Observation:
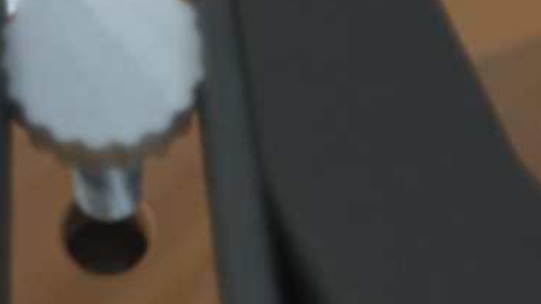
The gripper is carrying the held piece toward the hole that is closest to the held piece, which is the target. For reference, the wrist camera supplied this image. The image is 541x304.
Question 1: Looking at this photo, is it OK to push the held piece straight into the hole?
Yes. It's lined up and straight, so push it straight in.
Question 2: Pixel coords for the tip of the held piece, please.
[109, 189]
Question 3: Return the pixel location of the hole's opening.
[107, 231]
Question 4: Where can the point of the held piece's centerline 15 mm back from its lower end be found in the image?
[104, 85]
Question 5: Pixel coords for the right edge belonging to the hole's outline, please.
[151, 232]
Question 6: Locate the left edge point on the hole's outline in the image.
[63, 230]
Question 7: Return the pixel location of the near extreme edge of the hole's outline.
[107, 274]
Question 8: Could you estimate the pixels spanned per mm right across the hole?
16.5
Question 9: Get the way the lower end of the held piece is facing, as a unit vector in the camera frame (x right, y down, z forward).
[0.09, 0.48, 0.87]
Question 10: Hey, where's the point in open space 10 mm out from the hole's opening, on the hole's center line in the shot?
[107, 169]
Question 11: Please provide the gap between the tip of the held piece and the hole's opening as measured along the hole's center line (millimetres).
6.0 mm
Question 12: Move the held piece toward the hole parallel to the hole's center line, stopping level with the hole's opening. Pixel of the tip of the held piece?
[109, 224]
